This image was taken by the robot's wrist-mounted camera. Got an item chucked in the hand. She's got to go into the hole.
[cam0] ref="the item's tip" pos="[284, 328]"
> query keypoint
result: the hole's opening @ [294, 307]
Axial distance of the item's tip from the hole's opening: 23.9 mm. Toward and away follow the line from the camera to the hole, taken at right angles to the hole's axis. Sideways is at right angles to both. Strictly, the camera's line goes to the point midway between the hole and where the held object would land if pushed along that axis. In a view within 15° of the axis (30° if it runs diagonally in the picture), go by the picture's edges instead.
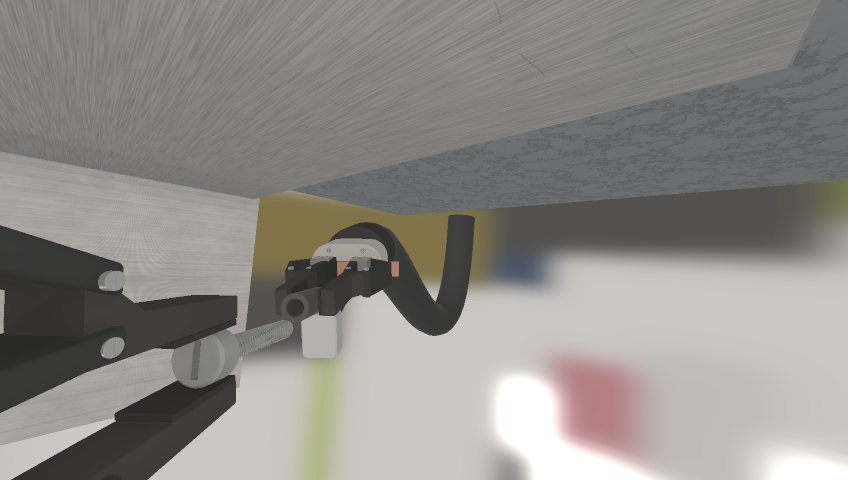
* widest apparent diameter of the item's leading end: 18 px
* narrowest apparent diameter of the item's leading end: 17 px
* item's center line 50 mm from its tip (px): [218, 352]
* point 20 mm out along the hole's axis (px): [277, 314]
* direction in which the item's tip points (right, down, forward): [0.04, 0.12, 0.99]
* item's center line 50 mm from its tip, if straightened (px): [217, 362]
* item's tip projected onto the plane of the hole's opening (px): [303, 319]
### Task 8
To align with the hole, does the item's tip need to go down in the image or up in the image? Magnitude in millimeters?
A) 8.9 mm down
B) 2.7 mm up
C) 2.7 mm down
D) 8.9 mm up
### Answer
D
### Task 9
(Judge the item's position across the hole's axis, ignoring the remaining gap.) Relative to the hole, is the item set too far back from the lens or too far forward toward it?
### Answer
Too far forward toward the lens, 2.7 mm.
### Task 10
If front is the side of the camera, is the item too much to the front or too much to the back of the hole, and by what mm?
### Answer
Too much to the front, 2.7 mm.
